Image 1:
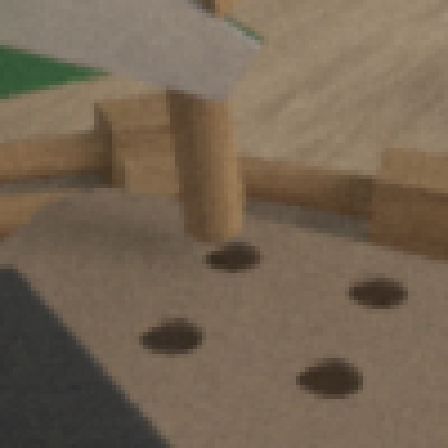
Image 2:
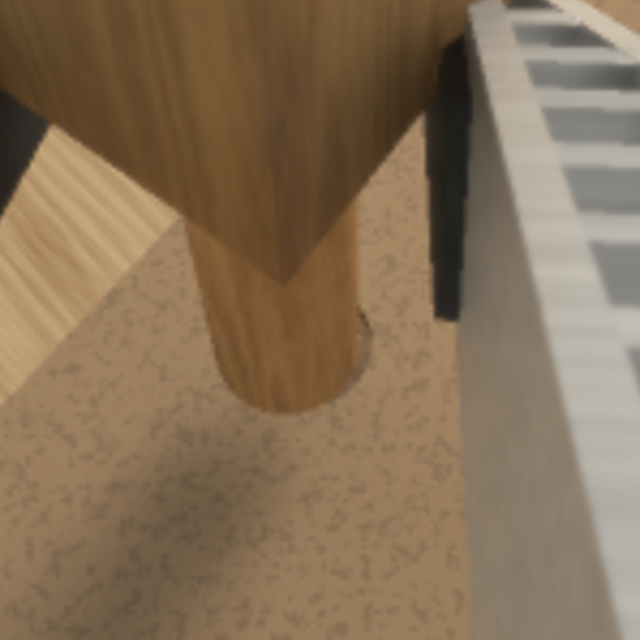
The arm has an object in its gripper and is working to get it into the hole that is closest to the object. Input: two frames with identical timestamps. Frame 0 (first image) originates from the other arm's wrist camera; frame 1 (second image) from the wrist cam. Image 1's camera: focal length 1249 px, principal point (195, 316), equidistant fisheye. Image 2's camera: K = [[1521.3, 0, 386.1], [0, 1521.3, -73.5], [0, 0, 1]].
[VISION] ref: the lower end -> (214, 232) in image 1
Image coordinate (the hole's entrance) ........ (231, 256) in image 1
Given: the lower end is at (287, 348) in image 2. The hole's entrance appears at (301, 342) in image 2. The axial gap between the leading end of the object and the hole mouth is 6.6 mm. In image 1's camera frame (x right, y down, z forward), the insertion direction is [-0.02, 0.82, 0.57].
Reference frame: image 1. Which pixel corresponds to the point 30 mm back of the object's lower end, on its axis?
(200, 120)

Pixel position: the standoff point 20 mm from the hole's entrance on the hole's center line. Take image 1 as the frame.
(234, 183)

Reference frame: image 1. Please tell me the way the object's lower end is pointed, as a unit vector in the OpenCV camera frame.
[0.11, 0.81, 0.58]

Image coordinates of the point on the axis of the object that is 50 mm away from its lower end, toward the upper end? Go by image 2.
(258, 99)

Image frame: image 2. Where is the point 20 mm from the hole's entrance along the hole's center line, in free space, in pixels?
(297, 238)

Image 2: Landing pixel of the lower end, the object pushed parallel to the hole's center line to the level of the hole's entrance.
(289, 380)

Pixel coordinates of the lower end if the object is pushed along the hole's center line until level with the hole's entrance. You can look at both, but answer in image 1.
(213, 255)

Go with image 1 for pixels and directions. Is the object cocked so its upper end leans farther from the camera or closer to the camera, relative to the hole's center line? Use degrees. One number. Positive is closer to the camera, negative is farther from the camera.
+1
